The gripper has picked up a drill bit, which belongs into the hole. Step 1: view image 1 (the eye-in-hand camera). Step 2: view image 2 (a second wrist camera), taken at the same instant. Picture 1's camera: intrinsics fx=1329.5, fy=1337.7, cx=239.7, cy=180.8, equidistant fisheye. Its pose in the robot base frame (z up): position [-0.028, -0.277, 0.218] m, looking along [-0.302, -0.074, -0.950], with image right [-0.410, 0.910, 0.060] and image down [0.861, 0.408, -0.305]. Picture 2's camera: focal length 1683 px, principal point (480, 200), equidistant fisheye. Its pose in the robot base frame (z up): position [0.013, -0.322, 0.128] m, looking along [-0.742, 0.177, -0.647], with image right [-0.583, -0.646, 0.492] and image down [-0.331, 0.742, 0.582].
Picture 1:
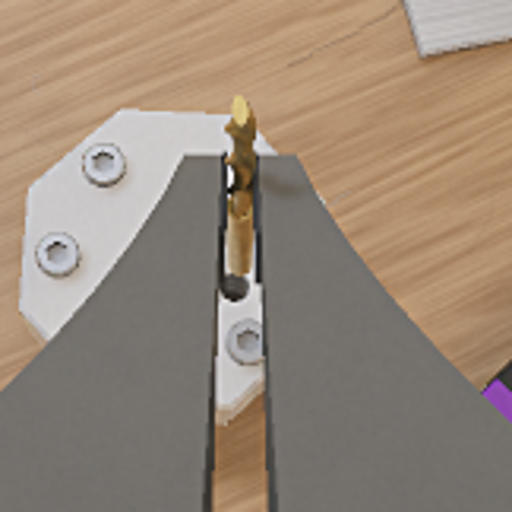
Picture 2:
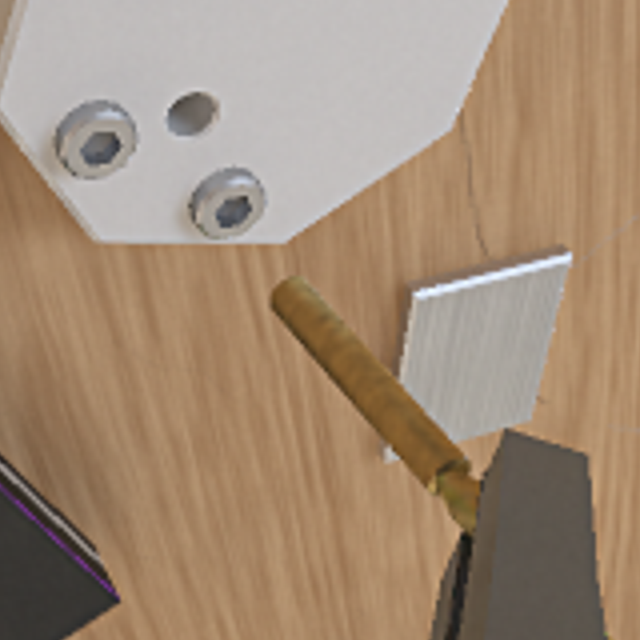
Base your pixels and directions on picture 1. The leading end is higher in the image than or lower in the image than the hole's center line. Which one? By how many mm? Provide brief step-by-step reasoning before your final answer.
Leading end at (240, 264), hole at (234, 287)
Gap along the axis ≈ 24.8 mm
Pushed straight in, it lands at (230, 304)
Its miss has a component of 17.7 px down in the image
Scale that way ≈ 6.39 px/mm
Offset = 17.7 / 6.39 = 2.8 mm
So: Lower, 2.8 mm
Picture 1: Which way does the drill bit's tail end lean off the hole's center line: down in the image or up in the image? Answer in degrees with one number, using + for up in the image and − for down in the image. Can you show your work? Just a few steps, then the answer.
Leading end at (240, 264)
30 mm back along its center line: (240, 181)
If it were straight, that would be at (255, 199)
The difference has a component of 18.1 px up in the image
At about 8.44 px/mm, that's 18.1 / 8.44 = 2.1 mm
Its tail end leans asin(2.1 / 30) = 4° that way, so its leading end points down in the image
So: 4
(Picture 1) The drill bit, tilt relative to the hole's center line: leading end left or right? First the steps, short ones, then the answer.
Leading end at (240, 264)
30 mm back along its center line: (240, 181)
If it were straight, that would be at (255, 199)
The difference has a component of 15.7 px left
At about 8.78 px/mm, that's 15.7 / 8.78 = 1.8 mm
Its tail end leans asin(1.8 / 30) = 3° that way, so its leading end points right
So: Right
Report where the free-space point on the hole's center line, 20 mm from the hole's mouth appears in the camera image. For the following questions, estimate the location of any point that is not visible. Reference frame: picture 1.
(242, 253)
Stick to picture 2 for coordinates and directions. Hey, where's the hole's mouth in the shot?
(192, 117)
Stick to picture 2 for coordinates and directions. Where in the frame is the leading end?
(287, 292)
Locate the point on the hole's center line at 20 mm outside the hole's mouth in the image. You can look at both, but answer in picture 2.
(289, 259)
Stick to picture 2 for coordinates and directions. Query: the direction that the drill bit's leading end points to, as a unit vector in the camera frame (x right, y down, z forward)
[-0.57, -0.53, 0.63]
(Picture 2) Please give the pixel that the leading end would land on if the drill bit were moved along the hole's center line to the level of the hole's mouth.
(165, 109)
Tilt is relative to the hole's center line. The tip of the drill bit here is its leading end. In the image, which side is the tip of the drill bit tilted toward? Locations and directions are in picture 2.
Left
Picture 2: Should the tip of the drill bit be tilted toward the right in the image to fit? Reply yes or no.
yes
